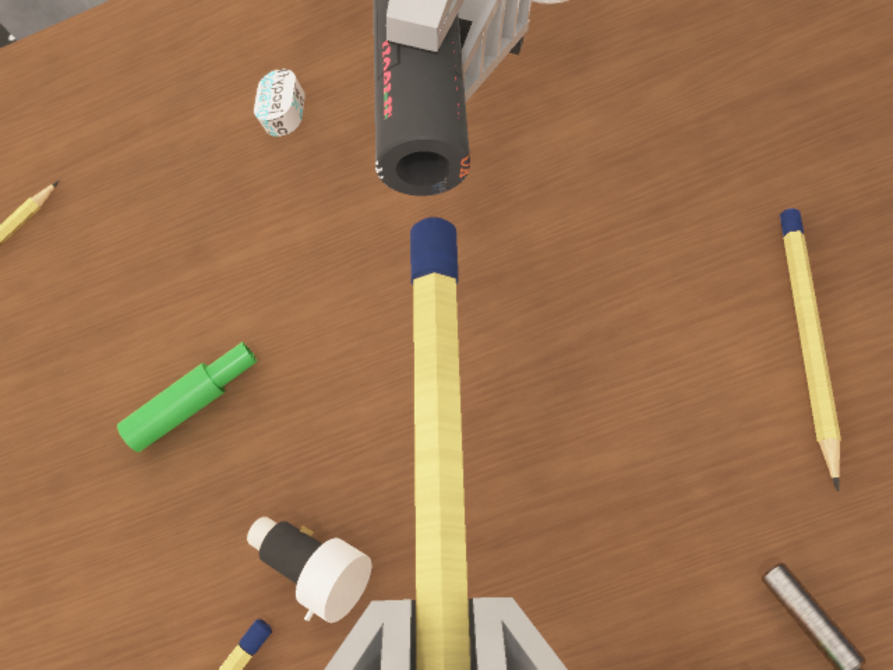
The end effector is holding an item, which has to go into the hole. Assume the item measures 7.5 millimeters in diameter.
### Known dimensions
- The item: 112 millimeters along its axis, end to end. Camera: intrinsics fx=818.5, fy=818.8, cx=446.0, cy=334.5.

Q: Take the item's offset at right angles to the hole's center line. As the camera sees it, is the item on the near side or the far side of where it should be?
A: the far side
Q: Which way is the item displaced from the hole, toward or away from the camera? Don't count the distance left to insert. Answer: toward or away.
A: away
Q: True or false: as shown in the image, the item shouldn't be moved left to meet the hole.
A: False
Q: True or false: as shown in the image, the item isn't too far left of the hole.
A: True
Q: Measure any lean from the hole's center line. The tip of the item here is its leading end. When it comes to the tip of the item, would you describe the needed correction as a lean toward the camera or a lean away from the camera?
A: Toward
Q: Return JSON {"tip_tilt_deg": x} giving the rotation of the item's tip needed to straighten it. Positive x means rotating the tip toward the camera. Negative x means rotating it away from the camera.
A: {"tip_tilt_deg": 2}
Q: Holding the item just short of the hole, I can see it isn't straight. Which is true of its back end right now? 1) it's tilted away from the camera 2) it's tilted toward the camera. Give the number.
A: 2
